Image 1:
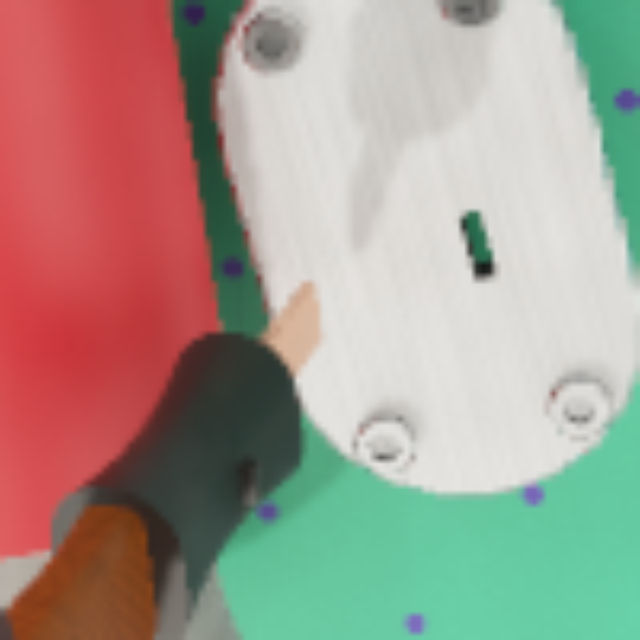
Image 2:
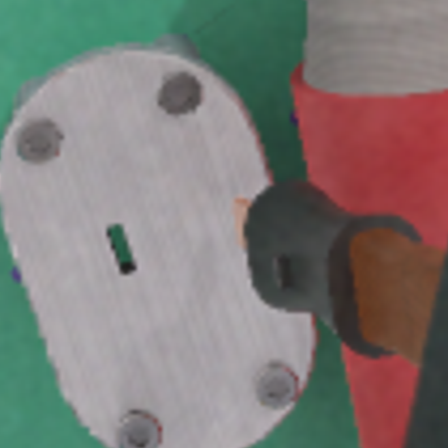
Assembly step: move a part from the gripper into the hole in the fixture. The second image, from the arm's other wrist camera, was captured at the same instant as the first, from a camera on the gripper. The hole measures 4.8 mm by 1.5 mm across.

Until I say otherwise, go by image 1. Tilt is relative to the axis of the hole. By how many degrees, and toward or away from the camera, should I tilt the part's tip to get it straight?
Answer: 8.5 degrees, away from the camera.

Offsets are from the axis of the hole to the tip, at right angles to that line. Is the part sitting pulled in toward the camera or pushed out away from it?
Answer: Pushed out away from the camera, 4.4 mm.

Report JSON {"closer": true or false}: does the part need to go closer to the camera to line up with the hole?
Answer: {"closer": true}

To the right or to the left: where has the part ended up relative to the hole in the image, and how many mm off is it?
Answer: To the left, 10.0 mm

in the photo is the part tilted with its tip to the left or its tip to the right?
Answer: right

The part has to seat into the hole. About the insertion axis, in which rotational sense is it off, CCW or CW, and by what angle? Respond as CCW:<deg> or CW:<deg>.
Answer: CW:10.6

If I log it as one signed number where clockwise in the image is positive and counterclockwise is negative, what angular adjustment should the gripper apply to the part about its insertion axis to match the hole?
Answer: -10.6°

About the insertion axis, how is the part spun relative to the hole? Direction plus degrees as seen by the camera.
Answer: CW 10.6°
